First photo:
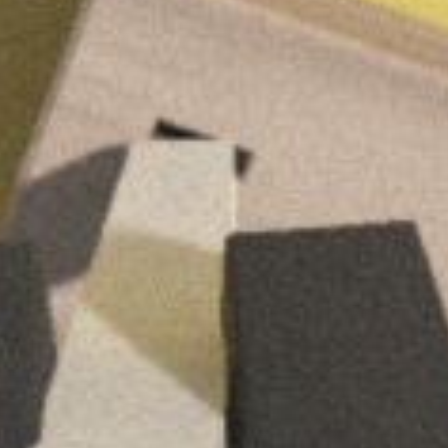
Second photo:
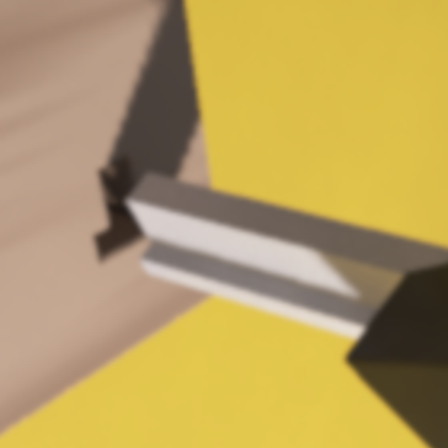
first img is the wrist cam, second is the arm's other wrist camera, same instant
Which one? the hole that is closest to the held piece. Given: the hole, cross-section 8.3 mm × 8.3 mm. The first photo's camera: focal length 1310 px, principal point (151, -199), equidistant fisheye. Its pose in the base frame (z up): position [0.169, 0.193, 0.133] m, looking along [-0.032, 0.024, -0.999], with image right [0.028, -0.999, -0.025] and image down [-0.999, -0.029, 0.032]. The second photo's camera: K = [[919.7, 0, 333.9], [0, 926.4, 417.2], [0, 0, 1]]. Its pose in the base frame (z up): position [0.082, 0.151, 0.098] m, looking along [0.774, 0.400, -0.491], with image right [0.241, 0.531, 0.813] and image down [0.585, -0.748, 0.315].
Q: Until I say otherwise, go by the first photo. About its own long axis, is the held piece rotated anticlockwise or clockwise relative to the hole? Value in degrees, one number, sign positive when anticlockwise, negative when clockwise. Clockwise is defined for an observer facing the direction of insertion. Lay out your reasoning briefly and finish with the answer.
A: Across its tip, its midline runs from (135, 187) to (234, 185)
Matched to the hole, that would run from (138, 169) to (231, 204)
So it's rolled about 23° anticlockwise
=> 23
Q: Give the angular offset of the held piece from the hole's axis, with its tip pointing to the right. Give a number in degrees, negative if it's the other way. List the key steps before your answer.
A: Tip at (184, 187)
30 mm back along its center line: (162, 332)
If it were straight, that would be at (184, 351)
The difference has a component of 22.6 px to the left
At about 17.61 px/mm, that's 22.6 / 17.61 = 1.3 mm
Its back end leans asin(1.3 / 30) = 2° that way, so its tip points to the right
=> 2
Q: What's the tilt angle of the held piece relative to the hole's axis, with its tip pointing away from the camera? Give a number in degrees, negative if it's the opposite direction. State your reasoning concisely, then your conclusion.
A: If it were straight, the held piece would be seen about 19° from end-on
It's seen about 17° from end-on
Its back end leans 19 - 17 = 2° nearer to the camera, so its tip points further from the camera
=> 2
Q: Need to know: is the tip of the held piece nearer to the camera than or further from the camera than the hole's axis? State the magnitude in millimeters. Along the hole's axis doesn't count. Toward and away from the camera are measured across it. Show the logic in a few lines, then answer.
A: The first photo: tip at (184, 187), hole at (186, 182)
The second photo: tip at (151, 215), hole at (124, 203)
Let g be the gap along the axis, d the offset away from the first photo's camera, and s the offset to the right in the first photo
s ≈ -0.1 mm
In the first photo it looks 0.4 mm out along the axis: 0.32 g + 0.95 d = 0.4
In the second photo it looks 2.7 mm out along the axis: 0.7 g - 0.58 d - 0.42 s = 2.7
Solving: g = 3.2 mm, d = -0.7 mm
=> Nearer, 0.7 mm
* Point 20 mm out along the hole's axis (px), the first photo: (186, 275)
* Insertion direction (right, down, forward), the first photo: [0.02, -0.03, 1.00]
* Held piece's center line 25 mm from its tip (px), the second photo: (377, 277)
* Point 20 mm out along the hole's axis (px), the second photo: (286, 250)
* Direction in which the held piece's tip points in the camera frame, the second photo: [-0.84, -0.30, 0.44]
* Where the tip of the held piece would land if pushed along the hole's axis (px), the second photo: (128, 208)
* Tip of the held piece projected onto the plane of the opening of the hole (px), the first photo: (184, 174)
